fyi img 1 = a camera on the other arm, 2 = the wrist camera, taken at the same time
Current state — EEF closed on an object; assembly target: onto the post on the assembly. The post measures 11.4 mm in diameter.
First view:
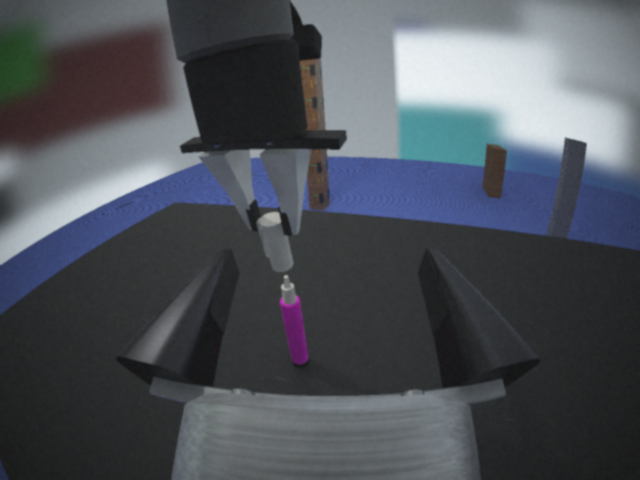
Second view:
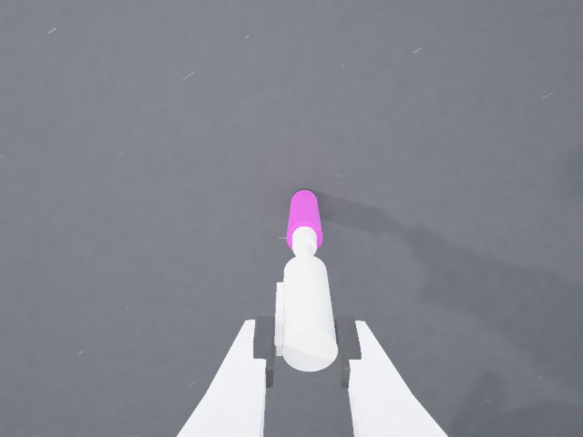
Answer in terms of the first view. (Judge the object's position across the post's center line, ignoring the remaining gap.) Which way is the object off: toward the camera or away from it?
Toward the camera, 2.4 mm.
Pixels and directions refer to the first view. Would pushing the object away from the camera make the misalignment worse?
No
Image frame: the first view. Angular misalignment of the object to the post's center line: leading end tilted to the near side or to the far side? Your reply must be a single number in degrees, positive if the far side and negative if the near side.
11
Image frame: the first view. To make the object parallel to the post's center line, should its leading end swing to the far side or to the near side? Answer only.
near side
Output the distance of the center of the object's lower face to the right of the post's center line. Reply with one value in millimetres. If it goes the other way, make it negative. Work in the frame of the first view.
-1.1
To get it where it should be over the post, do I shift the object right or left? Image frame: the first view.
right
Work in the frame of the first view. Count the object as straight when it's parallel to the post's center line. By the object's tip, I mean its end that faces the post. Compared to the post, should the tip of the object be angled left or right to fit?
Left.
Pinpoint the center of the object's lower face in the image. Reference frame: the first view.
(282, 264)
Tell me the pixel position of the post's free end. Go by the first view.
(285, 276)
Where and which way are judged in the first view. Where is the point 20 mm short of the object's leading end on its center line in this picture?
(277, 244)
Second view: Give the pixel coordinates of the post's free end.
(304, 255)
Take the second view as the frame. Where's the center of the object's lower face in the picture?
(305, 272)
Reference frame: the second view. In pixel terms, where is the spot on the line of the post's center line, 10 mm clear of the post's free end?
(304, 263)
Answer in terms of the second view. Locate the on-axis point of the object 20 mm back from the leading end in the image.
(307, 305)
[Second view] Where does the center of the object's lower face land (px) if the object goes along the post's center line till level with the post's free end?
(305, 261)
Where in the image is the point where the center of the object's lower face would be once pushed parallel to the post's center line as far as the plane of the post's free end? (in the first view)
(284, 278)
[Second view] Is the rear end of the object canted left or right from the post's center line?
right
